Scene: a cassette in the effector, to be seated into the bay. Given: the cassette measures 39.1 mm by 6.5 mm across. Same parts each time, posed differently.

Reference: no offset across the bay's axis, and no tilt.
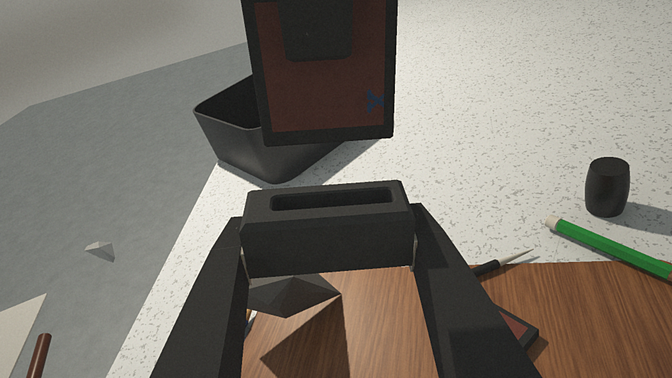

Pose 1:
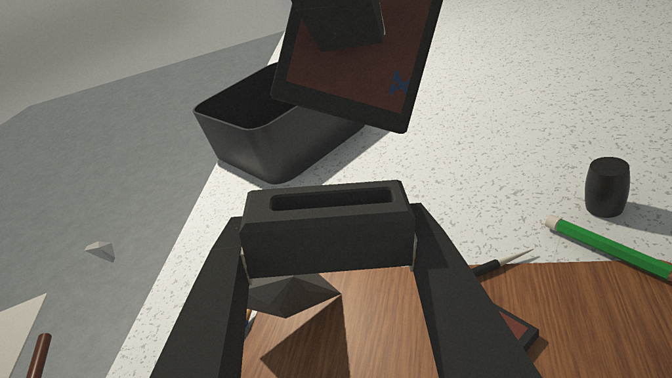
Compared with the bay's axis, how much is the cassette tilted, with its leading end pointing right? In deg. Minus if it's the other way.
-18

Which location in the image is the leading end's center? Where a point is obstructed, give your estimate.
(338, 116)

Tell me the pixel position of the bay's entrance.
(332, 198)

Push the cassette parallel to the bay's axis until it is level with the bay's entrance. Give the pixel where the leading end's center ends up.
(342, 208)

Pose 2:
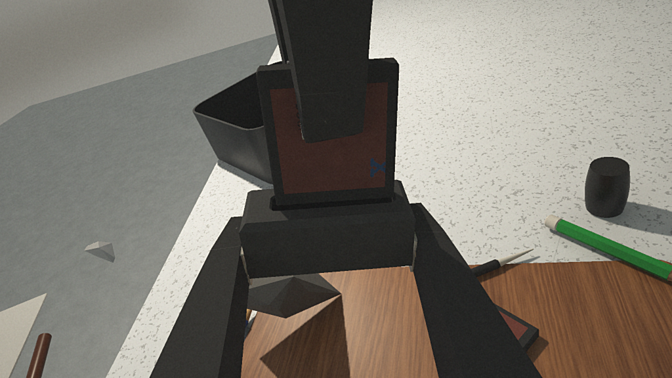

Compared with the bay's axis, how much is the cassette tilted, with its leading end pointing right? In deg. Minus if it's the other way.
0

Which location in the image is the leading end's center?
(334, 197)

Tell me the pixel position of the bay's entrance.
(332, 198)

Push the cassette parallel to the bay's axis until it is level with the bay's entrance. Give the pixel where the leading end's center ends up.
(334, 198)

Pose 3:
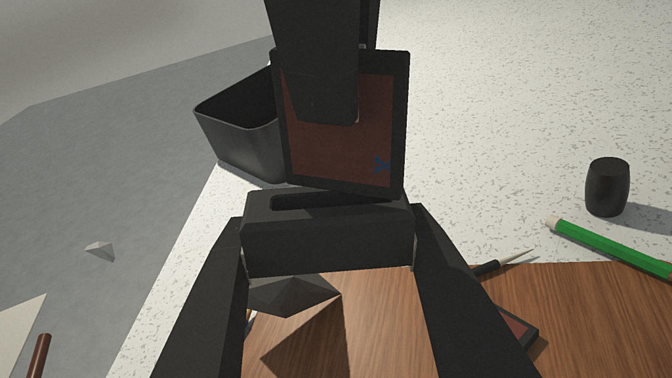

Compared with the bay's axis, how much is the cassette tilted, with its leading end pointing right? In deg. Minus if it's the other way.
0

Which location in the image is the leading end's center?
(343, 188)

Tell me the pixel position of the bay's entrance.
(332, 198)

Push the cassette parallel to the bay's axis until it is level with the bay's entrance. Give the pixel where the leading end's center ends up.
(343, 197)

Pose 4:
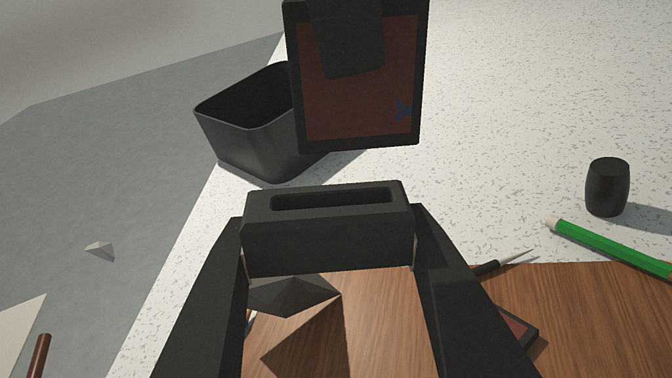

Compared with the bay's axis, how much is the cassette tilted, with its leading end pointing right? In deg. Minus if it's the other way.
0

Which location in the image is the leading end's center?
(358, 146)

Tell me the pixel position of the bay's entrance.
(332, 198)

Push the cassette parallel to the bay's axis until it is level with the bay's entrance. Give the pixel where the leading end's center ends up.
(359, 187)

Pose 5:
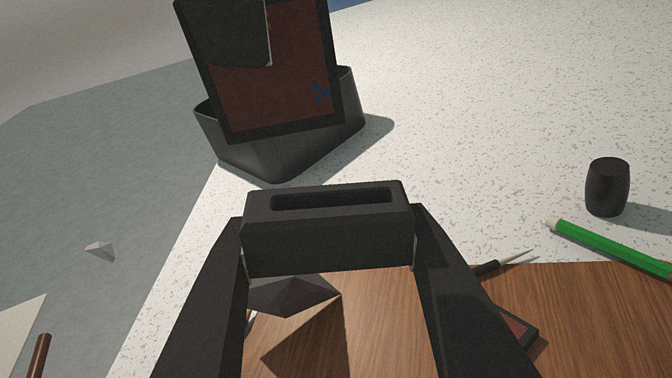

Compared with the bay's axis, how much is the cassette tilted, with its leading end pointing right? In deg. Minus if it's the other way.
6

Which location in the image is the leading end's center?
(286, 130)

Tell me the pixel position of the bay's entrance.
(332, 198)

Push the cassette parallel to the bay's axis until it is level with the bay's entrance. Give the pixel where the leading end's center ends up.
(293, 184)

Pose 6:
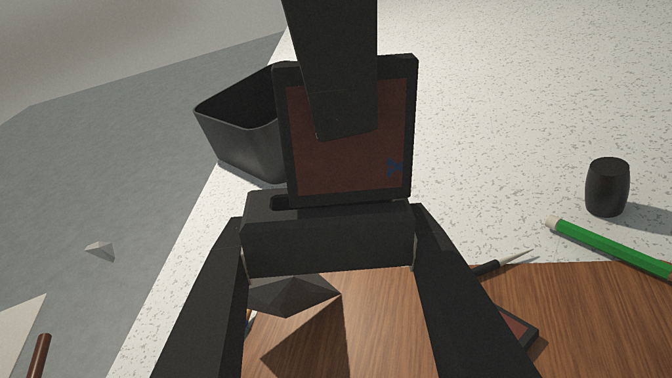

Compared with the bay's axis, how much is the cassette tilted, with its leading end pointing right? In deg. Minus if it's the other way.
0

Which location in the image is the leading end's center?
(349, 198)

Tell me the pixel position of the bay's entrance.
(332, 198)

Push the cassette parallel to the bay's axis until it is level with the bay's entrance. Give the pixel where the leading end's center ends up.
(350, 203)
